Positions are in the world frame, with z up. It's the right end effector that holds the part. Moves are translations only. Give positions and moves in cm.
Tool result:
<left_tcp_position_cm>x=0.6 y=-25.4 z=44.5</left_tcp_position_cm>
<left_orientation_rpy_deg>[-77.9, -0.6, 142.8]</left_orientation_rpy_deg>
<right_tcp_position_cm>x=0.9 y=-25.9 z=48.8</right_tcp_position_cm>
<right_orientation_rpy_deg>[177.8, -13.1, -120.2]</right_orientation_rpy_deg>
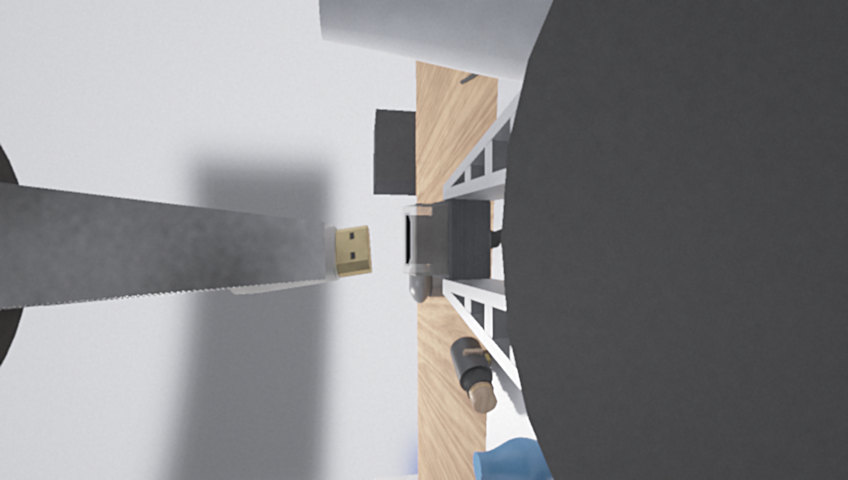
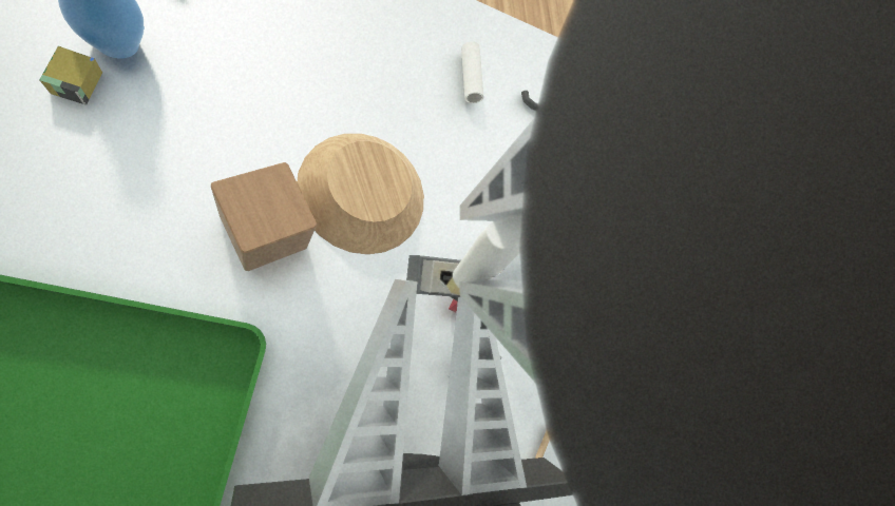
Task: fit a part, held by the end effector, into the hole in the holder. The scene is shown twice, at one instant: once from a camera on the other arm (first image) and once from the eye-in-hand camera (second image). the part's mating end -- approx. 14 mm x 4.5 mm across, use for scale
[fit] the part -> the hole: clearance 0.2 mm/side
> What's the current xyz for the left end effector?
x=0.6 y=-25.4 z=44.5
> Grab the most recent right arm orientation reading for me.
[177.8, -13.1, -120.2]
